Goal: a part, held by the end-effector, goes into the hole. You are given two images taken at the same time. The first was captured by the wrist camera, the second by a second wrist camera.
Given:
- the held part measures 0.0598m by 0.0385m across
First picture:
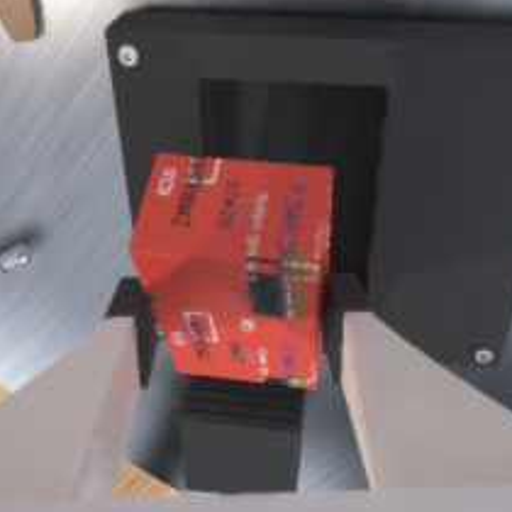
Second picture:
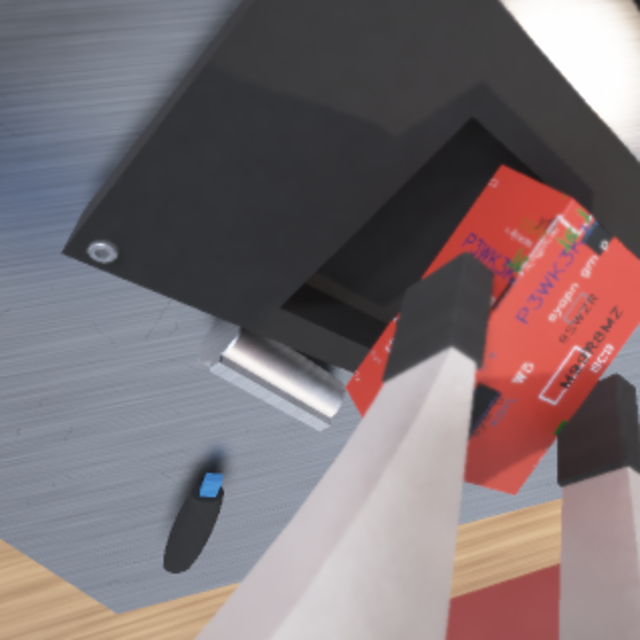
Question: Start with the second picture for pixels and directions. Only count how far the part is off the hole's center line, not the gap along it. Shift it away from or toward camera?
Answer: Toward

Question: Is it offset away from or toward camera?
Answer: Away

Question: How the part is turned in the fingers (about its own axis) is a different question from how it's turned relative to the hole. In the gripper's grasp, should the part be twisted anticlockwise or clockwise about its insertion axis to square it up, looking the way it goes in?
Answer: Clockwise

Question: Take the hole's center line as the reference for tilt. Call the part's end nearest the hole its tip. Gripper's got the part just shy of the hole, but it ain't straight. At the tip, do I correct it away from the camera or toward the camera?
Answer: Toward

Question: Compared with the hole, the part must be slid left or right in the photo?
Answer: Left

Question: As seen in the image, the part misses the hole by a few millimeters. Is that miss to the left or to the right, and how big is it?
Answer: To the right, 7 mm

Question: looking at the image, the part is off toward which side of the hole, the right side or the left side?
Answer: the right side

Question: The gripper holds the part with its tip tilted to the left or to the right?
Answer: The tip is tilted to the left.
